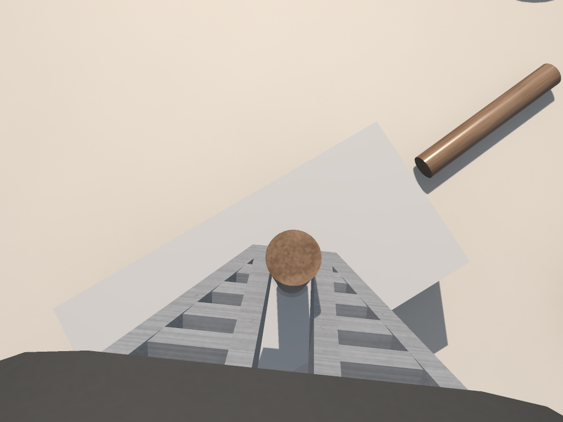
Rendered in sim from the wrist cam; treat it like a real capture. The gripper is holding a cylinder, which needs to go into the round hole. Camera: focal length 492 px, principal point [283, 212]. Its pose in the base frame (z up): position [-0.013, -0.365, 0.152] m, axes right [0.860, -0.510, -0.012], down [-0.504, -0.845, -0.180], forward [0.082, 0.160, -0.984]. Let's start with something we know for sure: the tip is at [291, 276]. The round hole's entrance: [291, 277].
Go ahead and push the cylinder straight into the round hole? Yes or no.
Yes. It's lined up and straight, so push it straight in.
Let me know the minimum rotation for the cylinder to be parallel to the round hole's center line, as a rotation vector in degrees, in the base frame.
[0, 0, 0]
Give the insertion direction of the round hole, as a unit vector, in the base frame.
[0.00, 0.00, -1.00]
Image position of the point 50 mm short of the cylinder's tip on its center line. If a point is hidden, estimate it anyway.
[293, 258]
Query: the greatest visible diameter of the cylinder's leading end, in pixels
32 px
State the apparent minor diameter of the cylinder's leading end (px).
32 px
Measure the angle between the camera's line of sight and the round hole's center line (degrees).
2.8 degrees
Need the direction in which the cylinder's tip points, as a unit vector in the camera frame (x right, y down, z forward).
[0.01, 0.18, 0.98]
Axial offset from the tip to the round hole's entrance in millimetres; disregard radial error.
Can't tell exactly from nearly end-on: roughly 0 to 10 mm. A look from the side would settle it.
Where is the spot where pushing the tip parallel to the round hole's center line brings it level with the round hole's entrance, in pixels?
[291, 277]
